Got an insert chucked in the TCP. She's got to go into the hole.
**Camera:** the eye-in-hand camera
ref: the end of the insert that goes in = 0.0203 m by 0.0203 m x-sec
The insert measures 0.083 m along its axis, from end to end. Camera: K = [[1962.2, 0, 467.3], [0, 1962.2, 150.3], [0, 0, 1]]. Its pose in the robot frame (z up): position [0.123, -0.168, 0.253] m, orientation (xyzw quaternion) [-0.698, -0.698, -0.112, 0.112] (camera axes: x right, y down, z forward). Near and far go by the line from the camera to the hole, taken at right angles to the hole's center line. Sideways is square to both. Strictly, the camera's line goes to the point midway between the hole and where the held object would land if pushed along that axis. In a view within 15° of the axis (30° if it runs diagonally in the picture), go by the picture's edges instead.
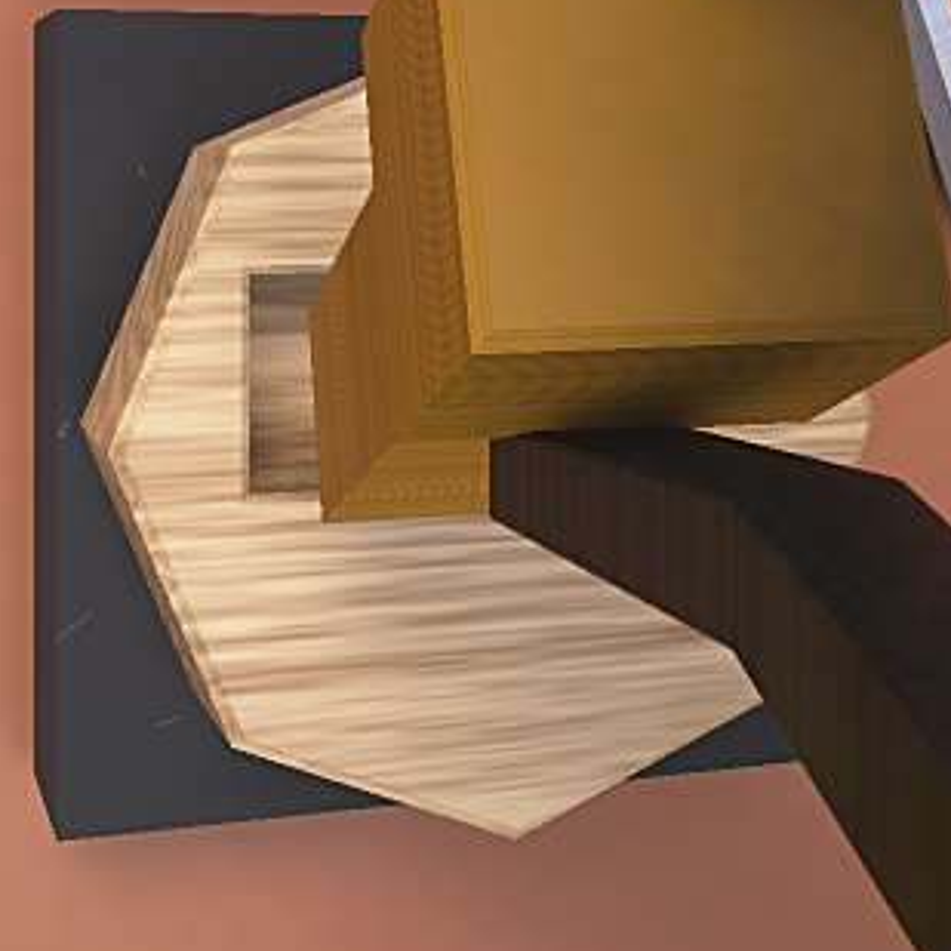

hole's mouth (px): (358, 381)
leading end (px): (420, 410)
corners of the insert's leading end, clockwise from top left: (307, 311), (512, 304), (533, 511), (322, 523)
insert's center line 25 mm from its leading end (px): (476, 346)
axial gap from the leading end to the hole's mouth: 22.6 mm
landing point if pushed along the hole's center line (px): (359, 384)

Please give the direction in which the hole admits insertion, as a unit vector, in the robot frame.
[0.00, 0.00, -1.00]

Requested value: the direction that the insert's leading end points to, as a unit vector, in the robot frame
[0.34, 0.08, -0.94]

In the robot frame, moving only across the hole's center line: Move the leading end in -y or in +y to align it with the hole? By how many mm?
0.1 mm -y

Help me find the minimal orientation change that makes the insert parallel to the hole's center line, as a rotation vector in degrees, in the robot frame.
[-5, 20, 0]

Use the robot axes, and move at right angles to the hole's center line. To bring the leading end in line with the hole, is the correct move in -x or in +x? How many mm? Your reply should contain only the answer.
0.3 mm -x

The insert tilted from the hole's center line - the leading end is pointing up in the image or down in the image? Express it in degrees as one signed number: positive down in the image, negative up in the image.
+16

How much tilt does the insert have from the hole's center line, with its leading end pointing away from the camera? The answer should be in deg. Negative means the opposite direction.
+13
